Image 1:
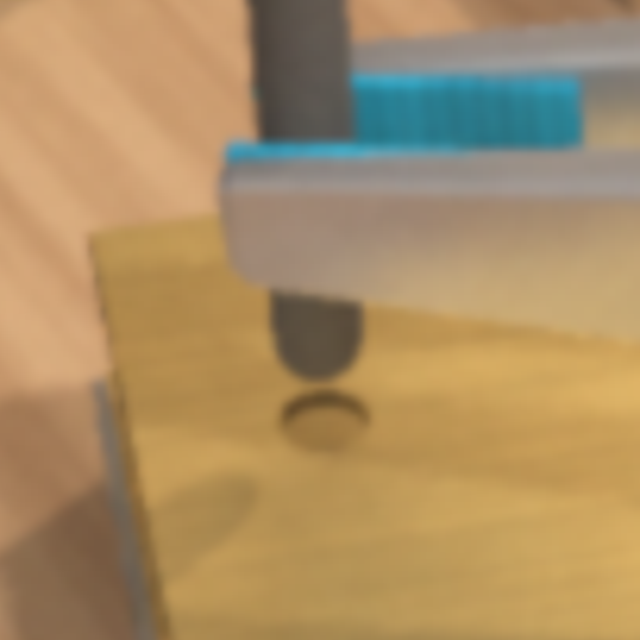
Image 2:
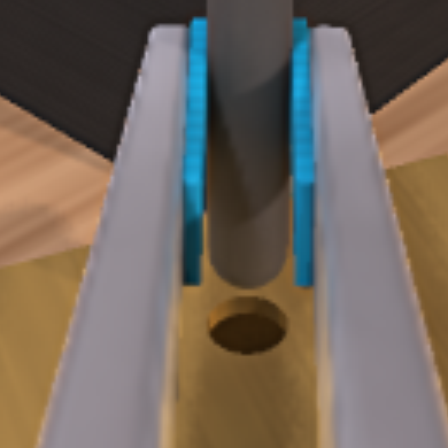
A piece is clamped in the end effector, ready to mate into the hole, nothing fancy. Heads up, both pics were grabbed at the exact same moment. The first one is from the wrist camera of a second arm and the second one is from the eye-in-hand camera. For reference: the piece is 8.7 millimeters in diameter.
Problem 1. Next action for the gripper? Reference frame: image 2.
It's lined up and straight, so guide it straight in.

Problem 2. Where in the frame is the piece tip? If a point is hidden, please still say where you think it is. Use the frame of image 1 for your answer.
[319, 370]

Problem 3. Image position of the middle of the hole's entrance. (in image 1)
[323, 419]

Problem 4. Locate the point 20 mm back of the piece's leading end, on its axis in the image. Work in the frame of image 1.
[309, 202]

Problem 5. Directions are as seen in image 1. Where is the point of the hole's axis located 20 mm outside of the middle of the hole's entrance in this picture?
[313, 257]

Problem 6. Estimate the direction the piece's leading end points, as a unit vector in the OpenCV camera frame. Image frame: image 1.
[0.04, 0.63, 0.78]

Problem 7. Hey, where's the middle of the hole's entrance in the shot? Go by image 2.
[247, 324]

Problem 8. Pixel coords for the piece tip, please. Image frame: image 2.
[247, 278]

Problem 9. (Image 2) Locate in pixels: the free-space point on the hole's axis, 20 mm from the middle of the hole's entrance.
[248, 175]

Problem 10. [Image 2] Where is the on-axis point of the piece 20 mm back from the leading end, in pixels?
[248, 125]

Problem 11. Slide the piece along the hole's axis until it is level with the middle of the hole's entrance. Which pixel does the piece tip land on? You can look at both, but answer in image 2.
[247, 324]

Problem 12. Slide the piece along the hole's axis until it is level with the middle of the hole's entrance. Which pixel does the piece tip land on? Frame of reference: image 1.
[322, 419]

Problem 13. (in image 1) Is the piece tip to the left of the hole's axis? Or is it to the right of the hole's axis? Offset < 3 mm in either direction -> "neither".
neither
